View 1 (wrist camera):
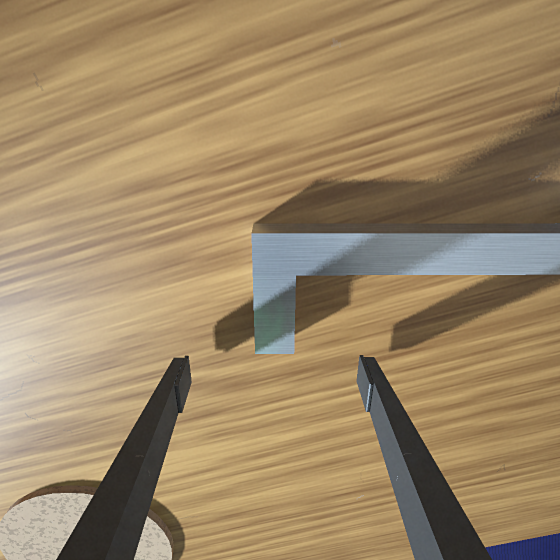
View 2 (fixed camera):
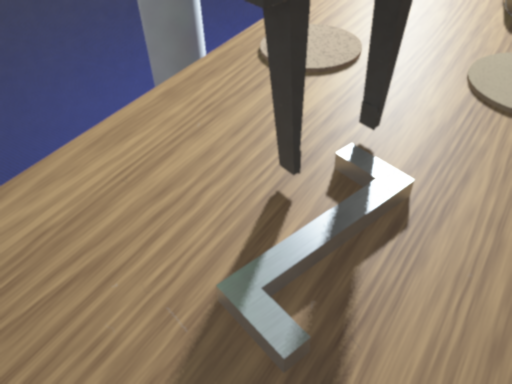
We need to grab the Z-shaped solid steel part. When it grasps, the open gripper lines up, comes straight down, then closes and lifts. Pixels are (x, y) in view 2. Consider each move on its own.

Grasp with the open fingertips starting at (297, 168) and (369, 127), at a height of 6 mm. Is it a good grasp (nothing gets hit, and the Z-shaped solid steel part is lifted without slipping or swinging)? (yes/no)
no

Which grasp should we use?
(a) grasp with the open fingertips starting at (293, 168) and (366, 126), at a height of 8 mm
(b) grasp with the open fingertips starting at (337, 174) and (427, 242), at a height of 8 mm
(b)

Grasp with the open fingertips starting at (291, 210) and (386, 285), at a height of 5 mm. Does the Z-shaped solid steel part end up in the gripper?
Yes.

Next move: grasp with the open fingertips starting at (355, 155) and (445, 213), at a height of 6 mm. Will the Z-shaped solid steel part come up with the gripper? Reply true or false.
false

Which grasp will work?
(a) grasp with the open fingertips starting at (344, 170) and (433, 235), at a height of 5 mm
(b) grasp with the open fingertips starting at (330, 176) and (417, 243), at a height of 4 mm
(b)
